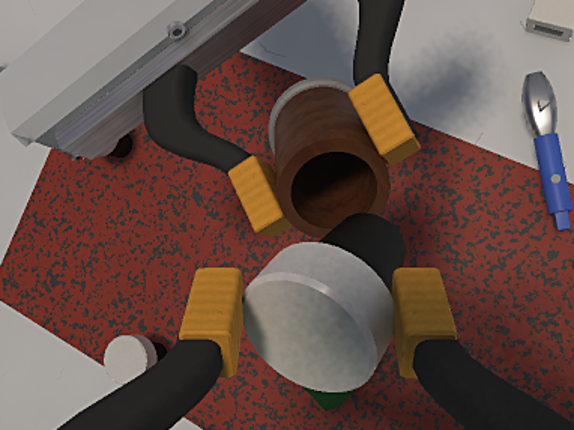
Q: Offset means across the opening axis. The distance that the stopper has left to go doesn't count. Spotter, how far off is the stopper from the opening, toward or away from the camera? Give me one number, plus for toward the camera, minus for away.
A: -7.9 mm
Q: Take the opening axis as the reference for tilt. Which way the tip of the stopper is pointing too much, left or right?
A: It points too much to the right.
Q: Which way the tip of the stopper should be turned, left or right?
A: It should be turned to the left.
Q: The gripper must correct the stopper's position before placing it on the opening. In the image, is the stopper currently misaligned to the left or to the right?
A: To the right
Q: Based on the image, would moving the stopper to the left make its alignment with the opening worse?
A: No
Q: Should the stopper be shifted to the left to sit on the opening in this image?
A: Yes
